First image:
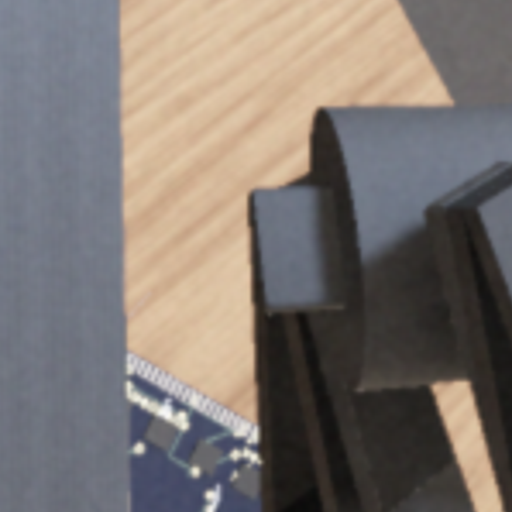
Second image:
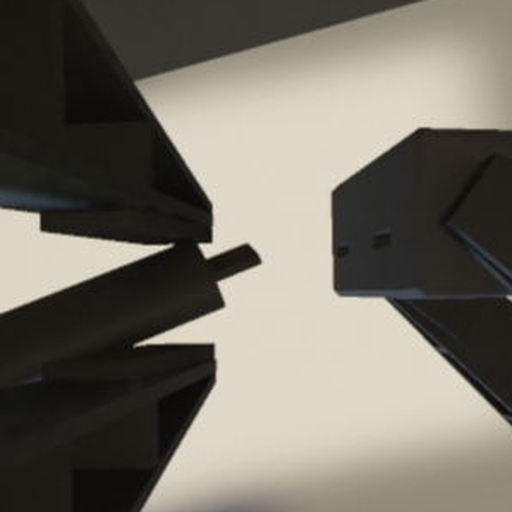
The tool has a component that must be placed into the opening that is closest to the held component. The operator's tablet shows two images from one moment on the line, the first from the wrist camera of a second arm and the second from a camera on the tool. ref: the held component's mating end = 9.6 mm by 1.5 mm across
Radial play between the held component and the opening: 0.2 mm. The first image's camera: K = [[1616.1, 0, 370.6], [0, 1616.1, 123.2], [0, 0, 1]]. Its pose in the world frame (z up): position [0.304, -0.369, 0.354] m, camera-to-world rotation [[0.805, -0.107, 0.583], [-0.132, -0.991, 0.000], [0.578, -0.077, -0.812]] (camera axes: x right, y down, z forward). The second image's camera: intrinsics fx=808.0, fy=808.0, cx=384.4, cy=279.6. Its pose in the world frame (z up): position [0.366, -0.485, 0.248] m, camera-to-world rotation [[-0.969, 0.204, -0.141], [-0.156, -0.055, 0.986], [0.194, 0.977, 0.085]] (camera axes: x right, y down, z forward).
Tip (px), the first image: (256, 250)
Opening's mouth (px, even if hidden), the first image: (64, 312)
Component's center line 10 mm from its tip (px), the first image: (377, 243)
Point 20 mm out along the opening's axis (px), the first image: (280, 290)
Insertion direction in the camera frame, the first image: [-0.69, 0.00, -0.72]
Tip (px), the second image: (255, 252)
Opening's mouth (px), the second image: (381, 239)
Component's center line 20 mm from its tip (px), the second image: (108, 311)
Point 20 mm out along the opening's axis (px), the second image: (228, 241)
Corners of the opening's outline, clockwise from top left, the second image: (372, 235), (390, 229), (390, 244), (373, 248)
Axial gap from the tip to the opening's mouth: 16.4 mm
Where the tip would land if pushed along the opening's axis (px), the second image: (375, 251)
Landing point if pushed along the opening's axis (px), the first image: (75, 264)
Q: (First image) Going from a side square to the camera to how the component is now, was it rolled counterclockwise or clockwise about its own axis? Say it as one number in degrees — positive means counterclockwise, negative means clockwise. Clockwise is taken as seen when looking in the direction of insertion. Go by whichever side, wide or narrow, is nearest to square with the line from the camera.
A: -11
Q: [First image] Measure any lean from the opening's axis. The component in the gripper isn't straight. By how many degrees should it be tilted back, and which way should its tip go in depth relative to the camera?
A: 21°, tip toward the camera
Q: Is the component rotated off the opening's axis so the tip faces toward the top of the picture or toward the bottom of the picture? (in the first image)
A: Up
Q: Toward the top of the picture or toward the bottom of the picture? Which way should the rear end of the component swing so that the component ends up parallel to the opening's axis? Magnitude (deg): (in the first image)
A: Up, 2 deg
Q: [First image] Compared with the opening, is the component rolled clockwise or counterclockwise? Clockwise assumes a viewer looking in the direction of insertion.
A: Clockwise
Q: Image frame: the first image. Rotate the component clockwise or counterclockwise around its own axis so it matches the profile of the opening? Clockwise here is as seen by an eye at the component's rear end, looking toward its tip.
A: Counterclockwise
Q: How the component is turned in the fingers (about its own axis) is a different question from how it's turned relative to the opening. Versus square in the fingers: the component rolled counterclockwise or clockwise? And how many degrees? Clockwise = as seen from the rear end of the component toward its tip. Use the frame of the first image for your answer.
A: Clockwise, 15 deg
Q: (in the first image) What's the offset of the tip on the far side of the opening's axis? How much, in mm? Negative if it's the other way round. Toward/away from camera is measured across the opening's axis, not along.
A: -1.7
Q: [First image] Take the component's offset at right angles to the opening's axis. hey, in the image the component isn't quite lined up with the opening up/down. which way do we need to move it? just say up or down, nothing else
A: down
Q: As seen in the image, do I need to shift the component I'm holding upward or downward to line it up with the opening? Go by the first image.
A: downward
